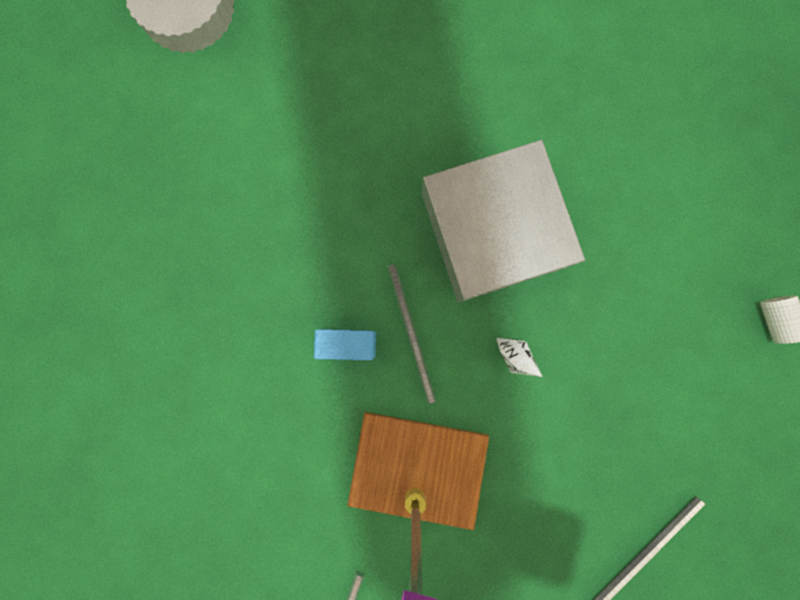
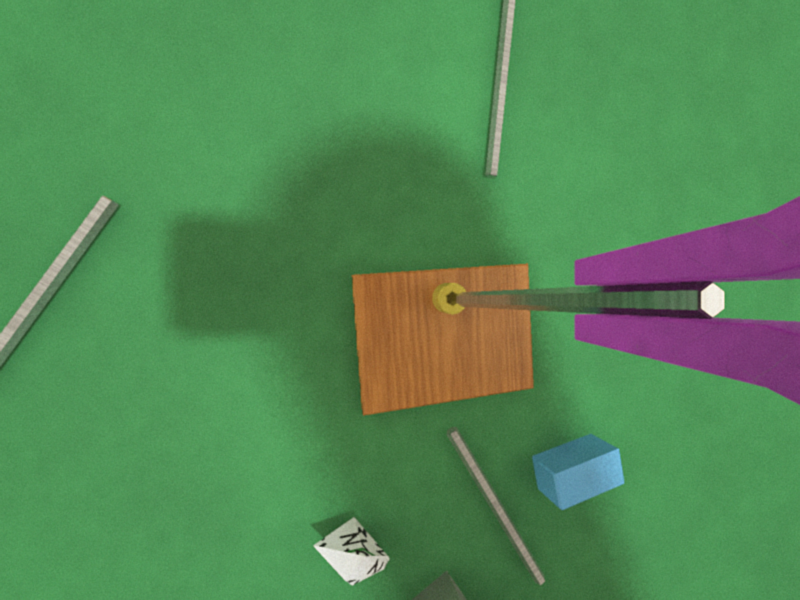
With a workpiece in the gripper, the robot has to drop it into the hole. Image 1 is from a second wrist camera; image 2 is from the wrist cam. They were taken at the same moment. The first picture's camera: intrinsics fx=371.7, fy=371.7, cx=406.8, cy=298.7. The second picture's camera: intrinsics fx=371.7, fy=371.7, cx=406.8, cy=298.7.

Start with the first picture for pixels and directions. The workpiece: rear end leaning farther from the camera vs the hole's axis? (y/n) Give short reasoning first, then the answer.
If it were straight, the workpiece would be seen about 26° from end-on
It's seen about 29° from end-on
Its rear end leans 29 - 26 = 3° farther from the camera, so its tip points closer to the camera
=> Yes
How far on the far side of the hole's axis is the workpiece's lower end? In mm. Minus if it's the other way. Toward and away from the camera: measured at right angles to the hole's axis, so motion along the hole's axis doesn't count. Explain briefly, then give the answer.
The first picture: tip at (415, 512), hole at (415, 504)
The second picture: tip at (462, 299), hole at (453, 298)
Let g be the gap along the axis, d the offset away from the first picture's camera, and s the offset to the right in the first picture
s ≈ -0.1 mm
In the first picture it looks 3.5 mm out along the axis: 0.42 g + 0.91 d = 3.5
In the second picture it looks 3.0 mm out along the axis: 0.38 g - 0.36 d - 0.85 s = 3.0
Solving: g = 7.9 mm, d = 0.2 mm
=> 0.2
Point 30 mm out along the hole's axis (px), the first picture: (416, 535)
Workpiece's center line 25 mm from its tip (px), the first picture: (415, 542)
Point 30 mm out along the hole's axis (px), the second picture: (491, 303)
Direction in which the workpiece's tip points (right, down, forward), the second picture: [-0.25, 0.00, 0.97]
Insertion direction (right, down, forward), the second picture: [-0.26, -0.05, 0.97]
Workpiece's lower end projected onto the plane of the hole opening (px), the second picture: (453, 298)
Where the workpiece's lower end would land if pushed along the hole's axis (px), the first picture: (415, 505)
